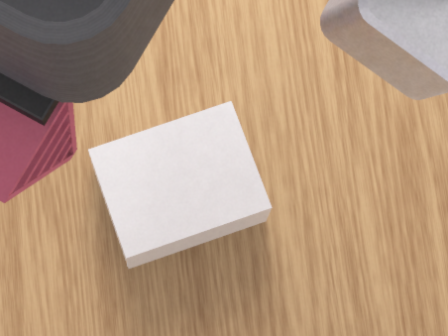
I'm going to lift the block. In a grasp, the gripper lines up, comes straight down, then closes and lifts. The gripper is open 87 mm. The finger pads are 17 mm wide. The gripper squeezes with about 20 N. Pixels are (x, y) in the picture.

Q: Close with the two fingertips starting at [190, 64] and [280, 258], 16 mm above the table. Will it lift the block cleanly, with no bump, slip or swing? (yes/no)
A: yes
